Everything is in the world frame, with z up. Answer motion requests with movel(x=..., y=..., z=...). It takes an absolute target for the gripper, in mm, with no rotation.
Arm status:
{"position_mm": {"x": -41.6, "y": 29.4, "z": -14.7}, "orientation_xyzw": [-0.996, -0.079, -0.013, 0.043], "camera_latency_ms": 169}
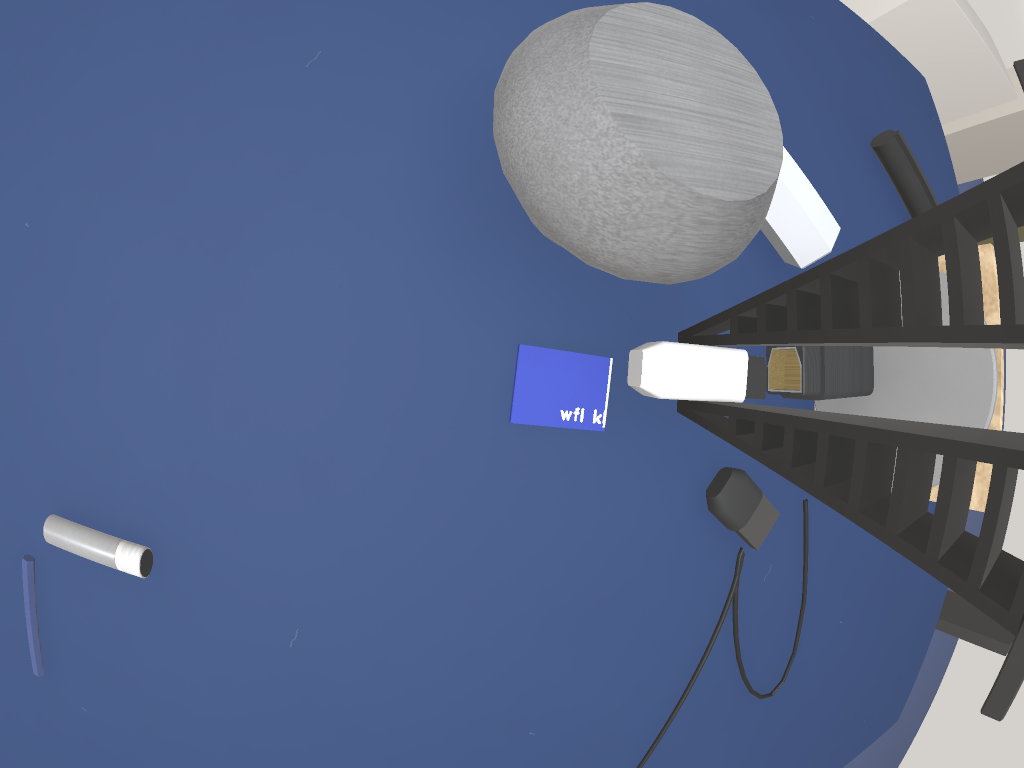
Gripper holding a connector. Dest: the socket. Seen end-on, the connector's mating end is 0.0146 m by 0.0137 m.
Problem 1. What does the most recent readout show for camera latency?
169 ms

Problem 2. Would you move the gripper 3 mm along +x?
movel(x=-38.6, y=29.4, z=-14.7)
